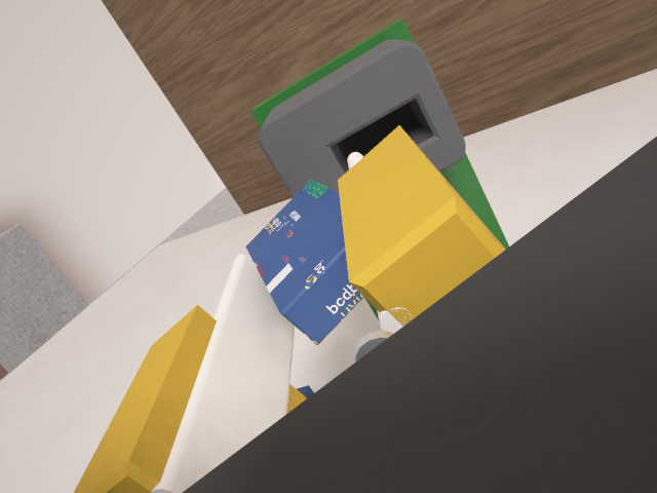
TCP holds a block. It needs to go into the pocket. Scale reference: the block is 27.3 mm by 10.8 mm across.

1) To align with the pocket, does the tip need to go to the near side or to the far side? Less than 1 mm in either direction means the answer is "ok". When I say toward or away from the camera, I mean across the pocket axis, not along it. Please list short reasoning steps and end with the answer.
Tip at (290, 224), pocket at (382, 142)
Gap along the axis ≈ 14.6 mm
Pushed straight in, it lands at (293, 208)
Its miss has a component of 56.8 px to the far side
Scale that way ≈ 3.1 px/mm
Offset = 56.8 / 3.1 = 18.3 mm
Final answer: Near side

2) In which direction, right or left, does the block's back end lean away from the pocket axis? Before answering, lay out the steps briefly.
Tip at (290, 224)
50 mm back along its center line: (341, 274)
If it were straight, that would be at (277, 310)
The difference has a component of 67.5 px right
At about 4.85 px/mm, that's 67.5 / 4.85 = 13.9 mm
Its back end leans asin(13.9 / 50) = 16° that way, so its tip points left
Final answer: Right

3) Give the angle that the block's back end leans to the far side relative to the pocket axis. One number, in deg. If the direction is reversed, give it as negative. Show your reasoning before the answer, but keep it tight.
Tip at (290, 224)
50 mm back along its center line: (341, 274)
If it were straight, that would be at (277, 310)
The difference has a component of 24.5 px to the near side
At about 4.32 px/mm, that's 24.5 / 4.32 = 5.7 mm
Its back end leans asin(5.7 / 50) = 7° that way, so its tip points to the far side
Final answer: -7

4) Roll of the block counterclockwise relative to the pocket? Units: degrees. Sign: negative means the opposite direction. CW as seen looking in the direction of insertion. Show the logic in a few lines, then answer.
Across its tip, its midline runs from (259, 257) to (321, 193)
Matched to the pocket, that would run from (253, 249) to (327, 200)
So it's rolled about 13° counterclockwise
Final answer: 13

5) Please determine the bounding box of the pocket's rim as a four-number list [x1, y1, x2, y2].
[329, 98, 434, 183]

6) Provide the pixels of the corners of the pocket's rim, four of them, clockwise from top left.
(329, 147), (416, 98), (434, 136), (349, 183)
